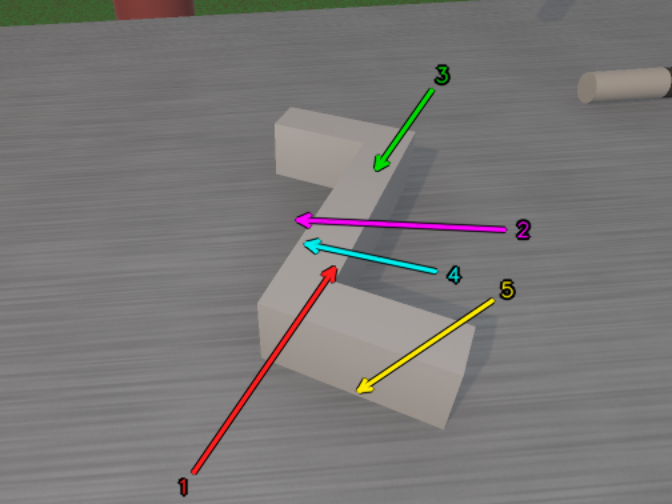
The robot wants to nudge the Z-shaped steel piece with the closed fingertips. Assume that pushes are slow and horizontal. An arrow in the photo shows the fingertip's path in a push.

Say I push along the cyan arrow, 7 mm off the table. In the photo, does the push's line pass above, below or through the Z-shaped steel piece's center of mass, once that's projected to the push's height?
Below it

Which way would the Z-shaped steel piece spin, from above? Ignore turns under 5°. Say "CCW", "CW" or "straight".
CW
